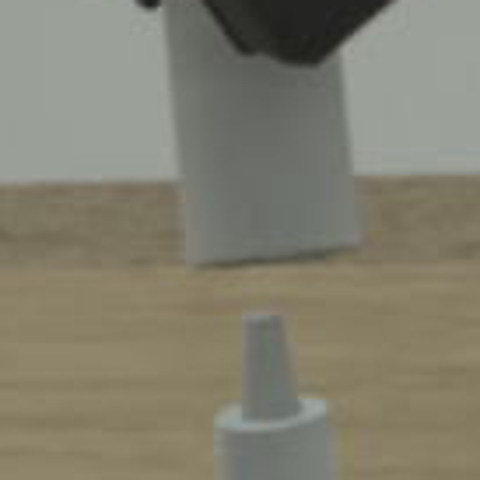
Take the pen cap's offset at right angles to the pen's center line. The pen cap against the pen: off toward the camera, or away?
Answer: toward the camera
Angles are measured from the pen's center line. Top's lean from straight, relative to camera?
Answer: 15° away from the camera.
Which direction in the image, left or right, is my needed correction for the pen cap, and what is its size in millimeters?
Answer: Left, 1.4 mm
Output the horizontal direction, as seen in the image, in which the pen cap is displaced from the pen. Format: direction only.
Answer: right
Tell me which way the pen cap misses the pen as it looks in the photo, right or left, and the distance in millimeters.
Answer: Right, 1.4 millimeters
